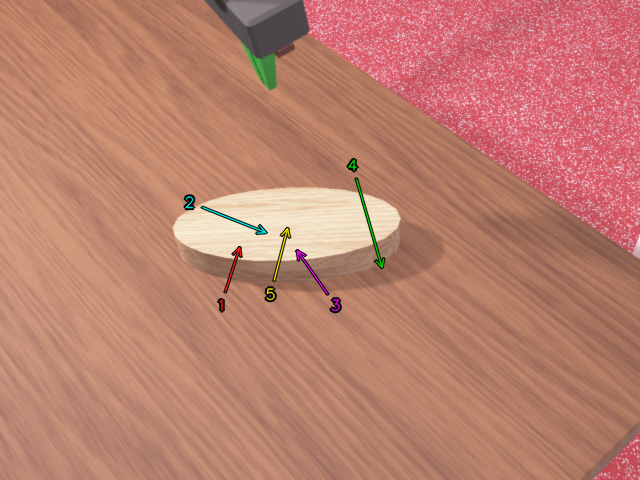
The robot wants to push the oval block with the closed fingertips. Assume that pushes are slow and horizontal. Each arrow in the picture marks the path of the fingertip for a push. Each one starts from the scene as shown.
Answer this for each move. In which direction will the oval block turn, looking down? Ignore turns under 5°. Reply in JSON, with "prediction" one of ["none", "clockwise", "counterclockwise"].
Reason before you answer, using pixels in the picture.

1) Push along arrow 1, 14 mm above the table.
Center of mass: (287, 234)
Path: (225, 291) to (239, 247)
Looking along the push, its line passes 39 mm left of the center of mass.
Pushing on the left turns it clockwise.
Answer: {"prediction": "clockwise"}

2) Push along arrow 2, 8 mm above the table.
Center of mass: (287, 234)
Path: (202, 207) to (265, 232)
Looking along the push, its line passes 2 mm right of the center of mass.
The fingertip meets that side 43° from head-on, so it slides along it, and the force ends up right of the center of mass.
That turns it counterclockwise.
Answer: {"prediction": "counterclockwise"}
